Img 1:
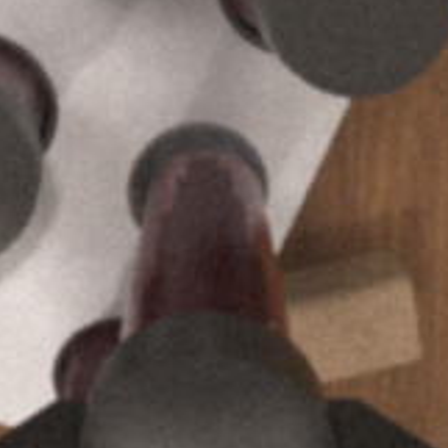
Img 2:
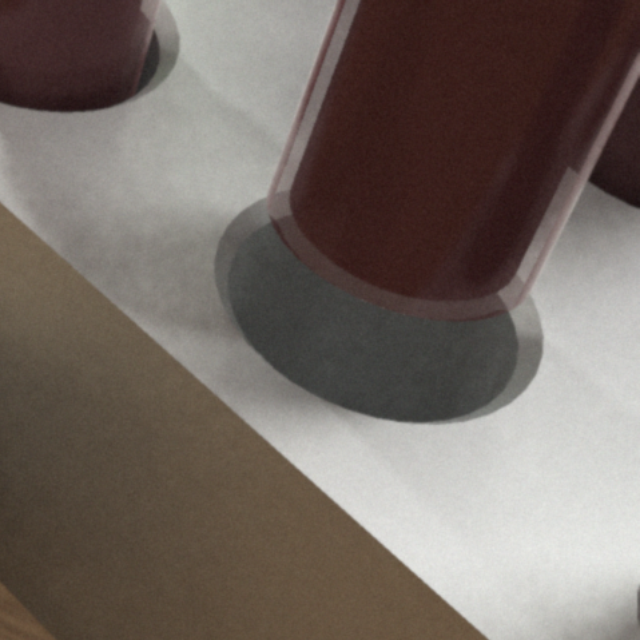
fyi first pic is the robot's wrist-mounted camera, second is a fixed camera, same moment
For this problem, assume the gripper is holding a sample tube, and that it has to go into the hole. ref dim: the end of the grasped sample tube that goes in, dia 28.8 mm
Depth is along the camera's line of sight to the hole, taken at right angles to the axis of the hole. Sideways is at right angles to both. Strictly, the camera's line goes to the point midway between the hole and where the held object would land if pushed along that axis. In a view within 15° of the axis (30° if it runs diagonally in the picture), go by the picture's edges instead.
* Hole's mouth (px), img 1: (198, 192)
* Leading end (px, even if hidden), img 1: (205, 204)
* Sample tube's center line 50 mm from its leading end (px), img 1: (205, 284)
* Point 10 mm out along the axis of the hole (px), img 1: (202, 203)
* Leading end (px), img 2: (397, 239)
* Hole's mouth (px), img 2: (378, 297)
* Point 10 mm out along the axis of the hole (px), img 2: (409, 229)
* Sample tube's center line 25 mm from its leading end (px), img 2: (486, 31)
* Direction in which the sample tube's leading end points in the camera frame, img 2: [-0.18, 0.74, 0.64]
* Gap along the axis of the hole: 8.8 mm
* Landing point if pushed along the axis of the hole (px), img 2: (371, 299)
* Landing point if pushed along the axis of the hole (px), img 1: (201, 194)
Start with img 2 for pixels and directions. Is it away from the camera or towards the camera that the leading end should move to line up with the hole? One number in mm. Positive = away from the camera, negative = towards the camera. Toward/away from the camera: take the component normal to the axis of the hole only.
0.8
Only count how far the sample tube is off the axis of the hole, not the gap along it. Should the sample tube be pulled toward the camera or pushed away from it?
pushed
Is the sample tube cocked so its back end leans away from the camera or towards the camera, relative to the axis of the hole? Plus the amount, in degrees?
Away, 6.3 degrees
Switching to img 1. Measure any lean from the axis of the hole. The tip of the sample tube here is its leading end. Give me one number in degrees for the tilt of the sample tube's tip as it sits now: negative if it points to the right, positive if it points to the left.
-6.3°
